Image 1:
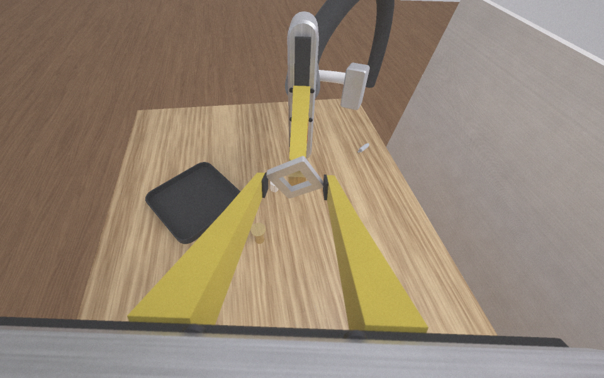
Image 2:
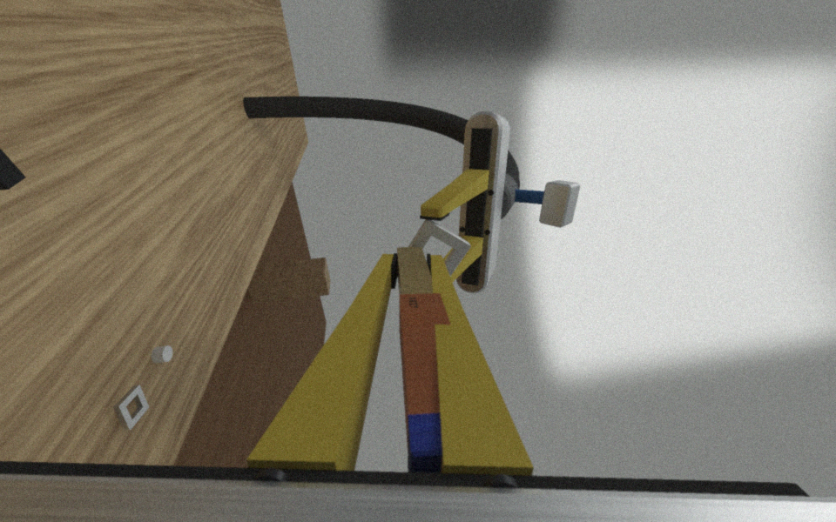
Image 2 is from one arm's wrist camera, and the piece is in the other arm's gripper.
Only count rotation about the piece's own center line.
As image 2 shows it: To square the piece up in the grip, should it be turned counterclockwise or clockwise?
counterclockwise

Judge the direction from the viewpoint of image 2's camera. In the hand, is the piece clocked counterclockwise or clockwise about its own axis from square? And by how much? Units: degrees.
clockwise, 31 degrees

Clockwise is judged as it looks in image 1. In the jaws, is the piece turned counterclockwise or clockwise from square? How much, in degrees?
counterclockwise, 31 degrees
